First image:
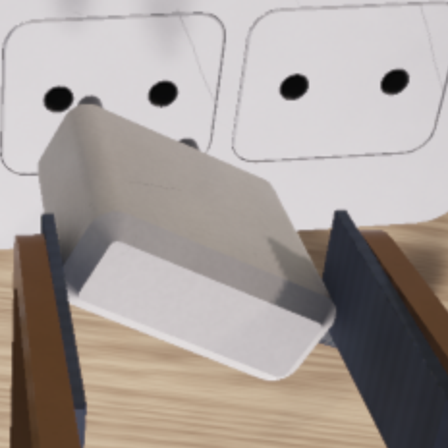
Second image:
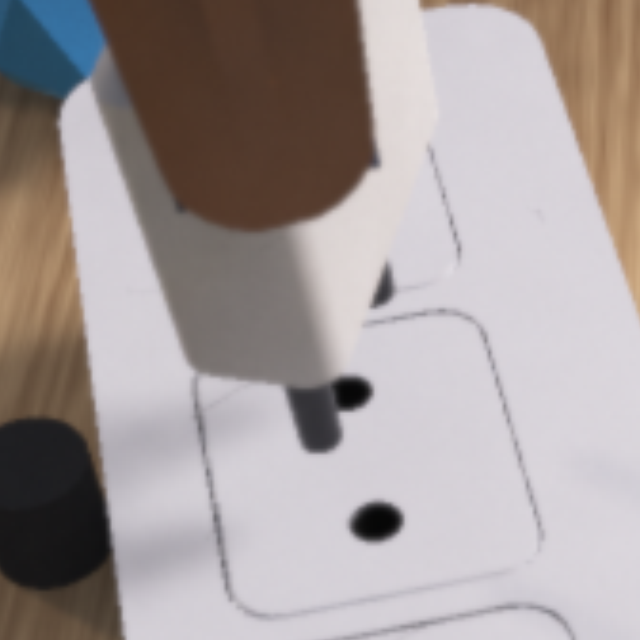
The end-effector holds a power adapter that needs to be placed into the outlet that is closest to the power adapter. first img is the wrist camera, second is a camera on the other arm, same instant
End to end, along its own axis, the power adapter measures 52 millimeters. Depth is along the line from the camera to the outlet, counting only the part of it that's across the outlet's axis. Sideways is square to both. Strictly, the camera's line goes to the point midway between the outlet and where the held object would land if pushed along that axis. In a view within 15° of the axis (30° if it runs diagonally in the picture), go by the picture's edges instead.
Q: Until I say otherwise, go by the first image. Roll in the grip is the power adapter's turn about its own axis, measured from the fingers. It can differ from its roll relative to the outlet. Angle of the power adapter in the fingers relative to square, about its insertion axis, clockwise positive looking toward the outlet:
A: +26°

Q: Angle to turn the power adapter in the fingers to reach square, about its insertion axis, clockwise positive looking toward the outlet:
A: -26°

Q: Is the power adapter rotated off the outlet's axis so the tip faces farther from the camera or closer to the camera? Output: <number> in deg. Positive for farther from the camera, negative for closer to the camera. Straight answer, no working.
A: 5

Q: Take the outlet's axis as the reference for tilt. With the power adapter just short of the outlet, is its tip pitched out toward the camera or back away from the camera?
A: Back away from the camera

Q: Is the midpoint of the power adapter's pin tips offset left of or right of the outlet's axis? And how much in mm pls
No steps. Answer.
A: 2.0 mm right

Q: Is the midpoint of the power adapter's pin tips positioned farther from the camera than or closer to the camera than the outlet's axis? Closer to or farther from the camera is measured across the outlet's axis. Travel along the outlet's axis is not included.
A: Farther

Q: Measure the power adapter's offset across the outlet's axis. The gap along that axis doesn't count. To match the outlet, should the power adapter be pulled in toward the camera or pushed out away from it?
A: Pulled in

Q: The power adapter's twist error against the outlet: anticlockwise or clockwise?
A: The twist error is clockwise.

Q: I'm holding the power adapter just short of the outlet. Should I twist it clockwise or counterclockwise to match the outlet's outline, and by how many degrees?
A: Counterclockwise, 26 degrees.
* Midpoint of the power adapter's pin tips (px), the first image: [137, 126]
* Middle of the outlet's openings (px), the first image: [111, 96]
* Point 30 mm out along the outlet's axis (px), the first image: [153, 189]
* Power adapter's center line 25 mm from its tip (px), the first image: [164, 203]
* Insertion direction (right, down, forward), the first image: [-0.10, -0.51, 0.85]
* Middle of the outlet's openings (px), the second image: [361, 455]
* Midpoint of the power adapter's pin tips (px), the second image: [349, 366]
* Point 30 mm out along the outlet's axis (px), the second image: [319, 222]
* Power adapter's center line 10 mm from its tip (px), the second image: [331, 295]
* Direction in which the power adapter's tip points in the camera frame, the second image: [0.09, 0.50, 0.86]
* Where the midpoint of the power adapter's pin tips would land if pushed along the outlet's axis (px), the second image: [361, 438]
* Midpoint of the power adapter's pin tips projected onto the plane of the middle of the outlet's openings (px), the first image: [124, 98]
